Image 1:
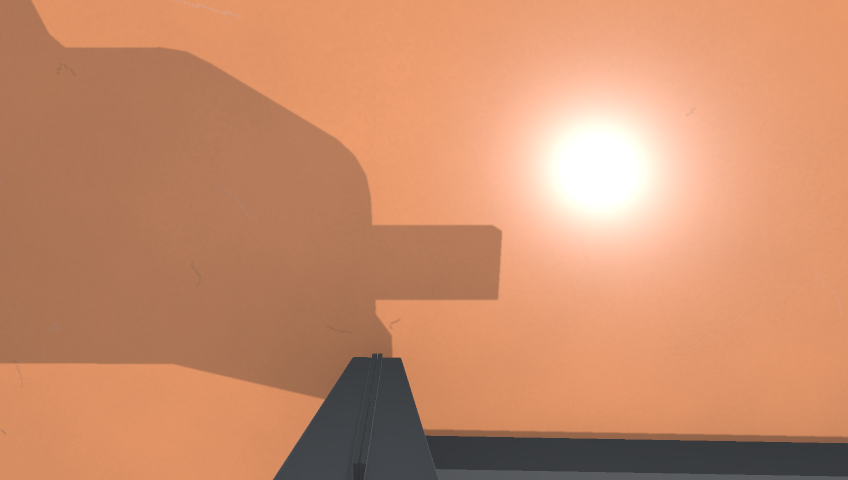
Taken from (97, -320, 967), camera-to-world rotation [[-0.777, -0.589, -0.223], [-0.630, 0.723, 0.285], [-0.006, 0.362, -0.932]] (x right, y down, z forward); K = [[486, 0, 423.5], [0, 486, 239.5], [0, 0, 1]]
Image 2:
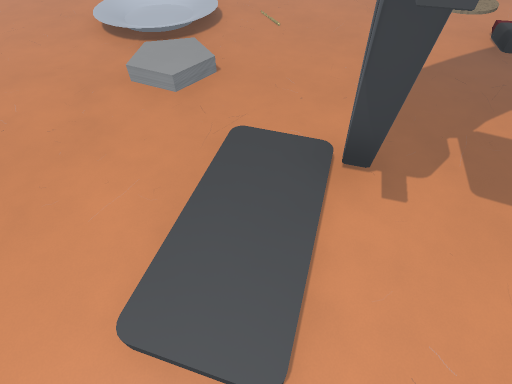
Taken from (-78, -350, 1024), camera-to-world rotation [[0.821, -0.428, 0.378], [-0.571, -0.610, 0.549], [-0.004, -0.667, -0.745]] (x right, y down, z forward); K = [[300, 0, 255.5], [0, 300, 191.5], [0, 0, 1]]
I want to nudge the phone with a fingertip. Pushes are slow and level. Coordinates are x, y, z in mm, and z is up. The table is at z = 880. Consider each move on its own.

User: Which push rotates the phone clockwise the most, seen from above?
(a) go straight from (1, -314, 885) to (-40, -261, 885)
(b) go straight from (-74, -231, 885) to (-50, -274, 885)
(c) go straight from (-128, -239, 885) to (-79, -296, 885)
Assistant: (a)

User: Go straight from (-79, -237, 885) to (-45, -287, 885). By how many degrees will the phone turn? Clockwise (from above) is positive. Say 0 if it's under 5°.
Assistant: -29

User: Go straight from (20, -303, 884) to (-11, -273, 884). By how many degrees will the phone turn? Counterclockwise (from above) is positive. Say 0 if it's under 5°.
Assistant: 0

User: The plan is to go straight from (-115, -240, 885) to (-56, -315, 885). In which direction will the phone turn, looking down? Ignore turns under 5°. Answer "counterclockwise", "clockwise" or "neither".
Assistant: counterclockwise

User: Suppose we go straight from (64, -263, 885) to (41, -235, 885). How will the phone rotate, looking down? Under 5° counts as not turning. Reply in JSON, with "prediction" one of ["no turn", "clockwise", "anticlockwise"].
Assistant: {"prediction": "anticlockwise"}

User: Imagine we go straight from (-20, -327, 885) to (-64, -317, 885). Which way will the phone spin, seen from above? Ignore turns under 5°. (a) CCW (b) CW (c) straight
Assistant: b

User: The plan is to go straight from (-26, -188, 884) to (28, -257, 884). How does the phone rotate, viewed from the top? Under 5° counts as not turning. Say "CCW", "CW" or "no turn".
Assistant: CW

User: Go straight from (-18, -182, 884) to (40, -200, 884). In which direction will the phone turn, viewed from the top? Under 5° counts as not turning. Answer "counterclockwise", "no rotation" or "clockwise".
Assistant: clockwise
